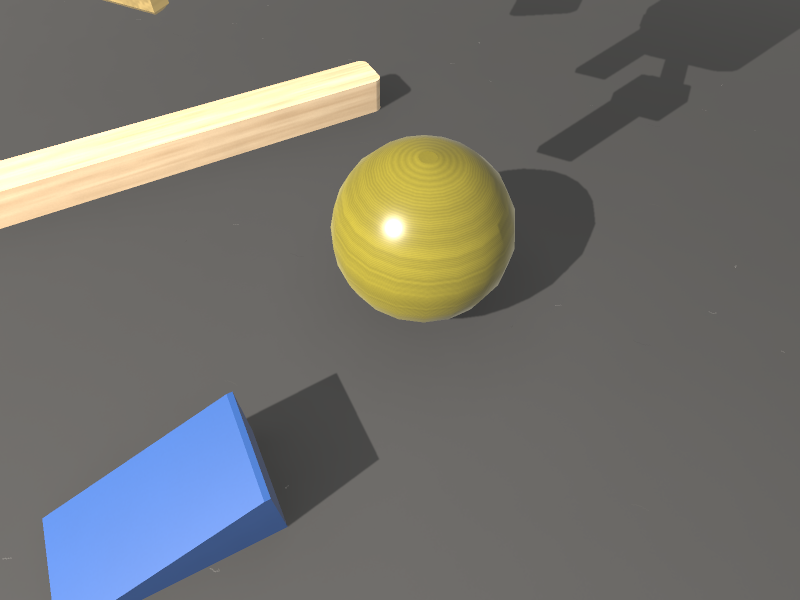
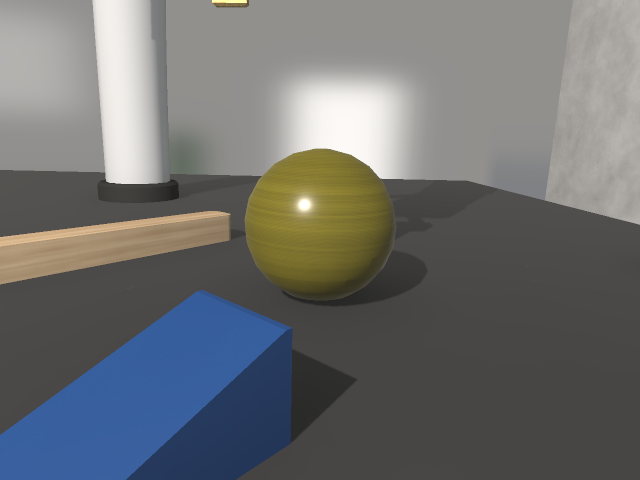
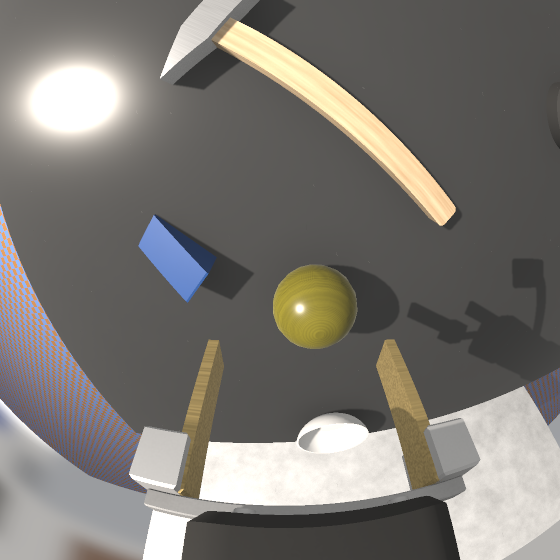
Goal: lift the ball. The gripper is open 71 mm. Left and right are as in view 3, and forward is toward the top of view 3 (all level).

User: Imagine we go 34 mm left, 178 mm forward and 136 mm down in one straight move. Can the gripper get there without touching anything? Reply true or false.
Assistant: false
